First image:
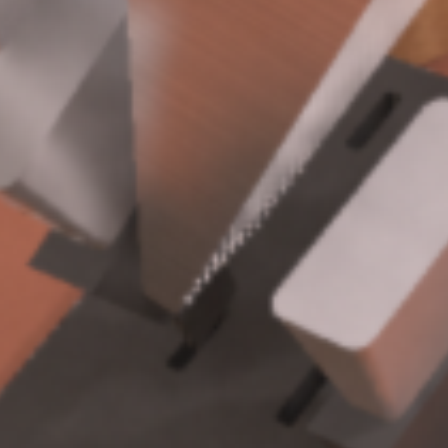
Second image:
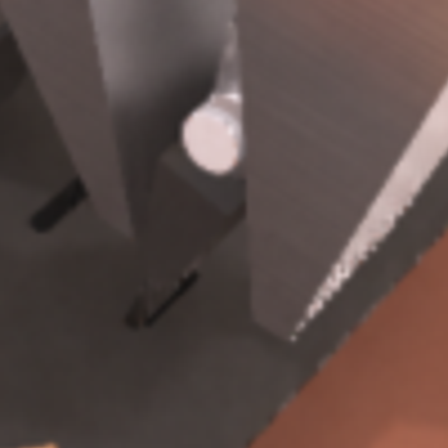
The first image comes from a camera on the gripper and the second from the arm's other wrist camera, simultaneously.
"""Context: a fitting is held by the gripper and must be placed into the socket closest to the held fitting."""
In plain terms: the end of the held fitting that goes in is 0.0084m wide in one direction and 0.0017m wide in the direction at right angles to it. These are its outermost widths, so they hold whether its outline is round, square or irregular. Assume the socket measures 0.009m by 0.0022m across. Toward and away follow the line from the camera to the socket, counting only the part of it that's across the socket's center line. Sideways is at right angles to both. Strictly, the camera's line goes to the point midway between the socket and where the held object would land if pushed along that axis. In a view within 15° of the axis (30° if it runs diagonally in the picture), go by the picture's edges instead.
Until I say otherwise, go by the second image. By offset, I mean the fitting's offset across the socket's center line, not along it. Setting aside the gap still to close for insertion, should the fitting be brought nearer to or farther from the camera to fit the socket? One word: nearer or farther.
farther

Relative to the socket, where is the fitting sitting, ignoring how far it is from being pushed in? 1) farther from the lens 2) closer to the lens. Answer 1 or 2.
2

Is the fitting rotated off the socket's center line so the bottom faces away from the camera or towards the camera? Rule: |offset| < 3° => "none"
Towards

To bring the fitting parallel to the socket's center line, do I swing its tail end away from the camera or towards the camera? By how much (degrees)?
10° towards

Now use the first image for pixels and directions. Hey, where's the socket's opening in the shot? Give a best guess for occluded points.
(198, 337)

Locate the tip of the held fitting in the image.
(213, 315)

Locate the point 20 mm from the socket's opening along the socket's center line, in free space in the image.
(156, 212)

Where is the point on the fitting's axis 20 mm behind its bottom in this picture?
(150, 215)

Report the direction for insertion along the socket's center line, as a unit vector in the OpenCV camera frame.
[0.20, 0.46, 0.86]

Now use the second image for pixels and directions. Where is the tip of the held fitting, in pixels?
(150, 304)

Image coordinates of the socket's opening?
(166, 294)

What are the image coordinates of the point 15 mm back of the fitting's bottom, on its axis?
(208, 210)

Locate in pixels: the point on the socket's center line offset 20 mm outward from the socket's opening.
(223, 184)

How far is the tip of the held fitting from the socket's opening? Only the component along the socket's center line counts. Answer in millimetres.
0.9 mm

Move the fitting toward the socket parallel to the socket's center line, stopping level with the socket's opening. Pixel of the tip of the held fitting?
(148, 309)

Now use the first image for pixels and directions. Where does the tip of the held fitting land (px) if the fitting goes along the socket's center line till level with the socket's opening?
(214, 320)

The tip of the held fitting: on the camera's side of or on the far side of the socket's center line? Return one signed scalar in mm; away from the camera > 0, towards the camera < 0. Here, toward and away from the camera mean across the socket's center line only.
1.5

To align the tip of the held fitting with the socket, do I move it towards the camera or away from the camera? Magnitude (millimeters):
1.5 mm towards
